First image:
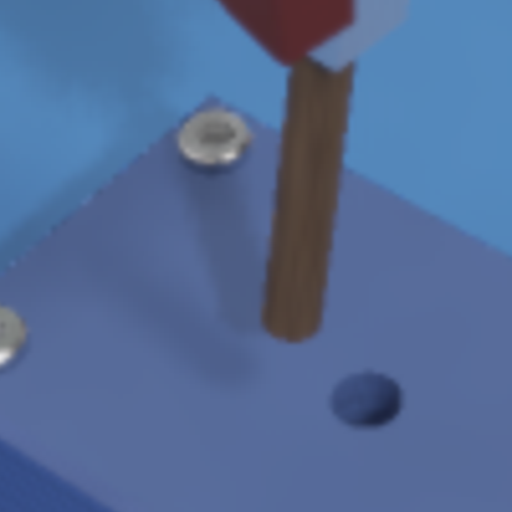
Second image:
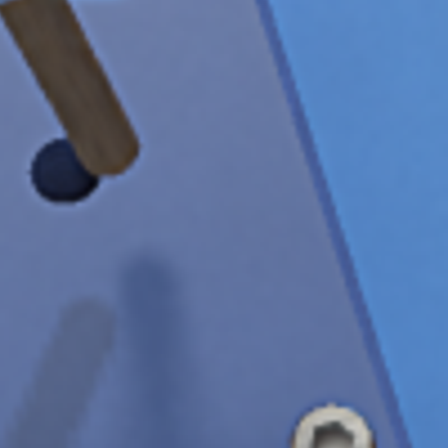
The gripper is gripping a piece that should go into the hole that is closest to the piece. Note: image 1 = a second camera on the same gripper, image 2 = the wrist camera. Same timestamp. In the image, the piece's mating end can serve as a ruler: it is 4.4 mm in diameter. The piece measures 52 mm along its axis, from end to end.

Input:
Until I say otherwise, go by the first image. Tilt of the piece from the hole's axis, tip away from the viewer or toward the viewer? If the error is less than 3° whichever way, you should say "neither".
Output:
neither

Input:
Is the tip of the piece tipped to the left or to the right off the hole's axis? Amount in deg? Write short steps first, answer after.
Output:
Tip at (291, 320)
20 mm back along its center line: (316, 115)
If it were straight, that would be at (273, 122)
The difference has a component of 43.3 px to the right
At about 14.88 px/mm, that's 43.3 / 14.88 = 2.9 mm
Its rear end leans asin(2.9 / 20) = 8° that way, so its tip points to the left
Answer: left, 8°
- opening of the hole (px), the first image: (366, 400)
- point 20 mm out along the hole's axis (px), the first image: (354, 215)
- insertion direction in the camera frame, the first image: [0.02, 0.72, 0.70]
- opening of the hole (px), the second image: (66, 170)
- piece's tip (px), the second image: (110, 149)
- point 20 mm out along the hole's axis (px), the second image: (33, 56)
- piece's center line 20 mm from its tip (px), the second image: (37, 15)
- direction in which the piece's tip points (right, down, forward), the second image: [0.25, 0.45, 0.86]
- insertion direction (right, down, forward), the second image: [0.12, 0.41, 0.91]
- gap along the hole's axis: 9.7 mm
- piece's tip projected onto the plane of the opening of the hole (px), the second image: (123, 201)
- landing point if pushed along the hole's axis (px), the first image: (299, 406)

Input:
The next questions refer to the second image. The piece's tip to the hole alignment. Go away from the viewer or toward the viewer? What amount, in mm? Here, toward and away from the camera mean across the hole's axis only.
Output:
away, 3.6 mm

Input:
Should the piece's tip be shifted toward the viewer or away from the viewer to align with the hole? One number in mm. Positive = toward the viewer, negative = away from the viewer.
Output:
-3.6

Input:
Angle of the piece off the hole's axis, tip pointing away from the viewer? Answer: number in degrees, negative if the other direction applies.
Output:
-5

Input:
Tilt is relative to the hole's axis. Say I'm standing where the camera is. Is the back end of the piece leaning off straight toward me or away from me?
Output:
Away
